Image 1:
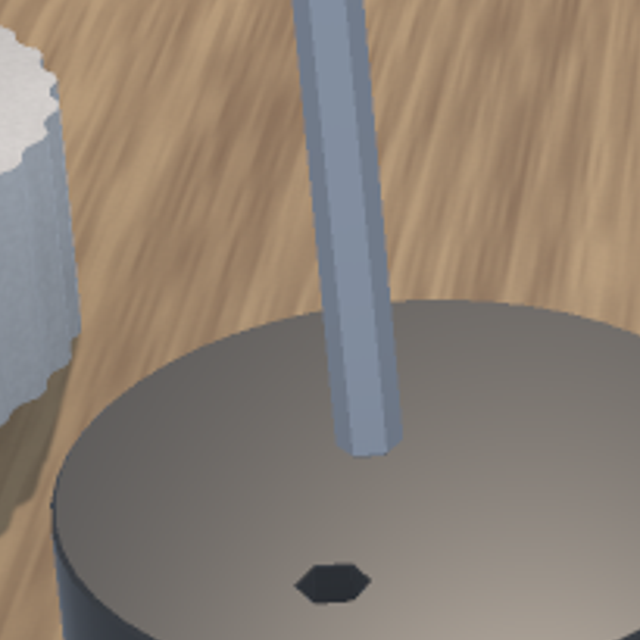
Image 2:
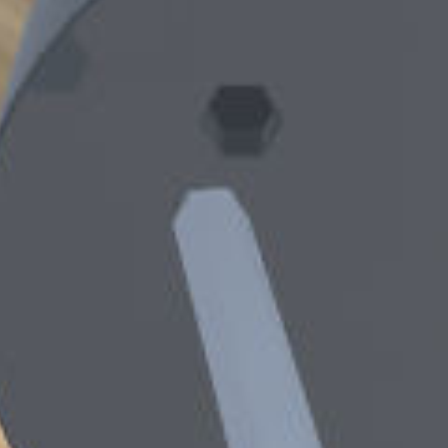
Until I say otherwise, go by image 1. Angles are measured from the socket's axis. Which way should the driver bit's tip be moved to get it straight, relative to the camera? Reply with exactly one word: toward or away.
away

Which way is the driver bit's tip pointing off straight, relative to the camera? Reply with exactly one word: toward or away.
toward

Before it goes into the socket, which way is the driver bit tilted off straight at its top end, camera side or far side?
Far side

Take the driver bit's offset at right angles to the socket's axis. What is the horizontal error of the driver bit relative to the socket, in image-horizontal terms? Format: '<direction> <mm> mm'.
right 3.3 mm

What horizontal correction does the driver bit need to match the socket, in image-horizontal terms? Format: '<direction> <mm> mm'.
left 3.3 mm

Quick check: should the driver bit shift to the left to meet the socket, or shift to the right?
It should shift to the left.

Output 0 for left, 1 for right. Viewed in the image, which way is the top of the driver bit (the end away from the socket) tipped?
0

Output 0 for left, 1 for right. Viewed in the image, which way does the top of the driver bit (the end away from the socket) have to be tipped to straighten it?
1

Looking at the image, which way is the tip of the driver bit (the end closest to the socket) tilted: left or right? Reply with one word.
right
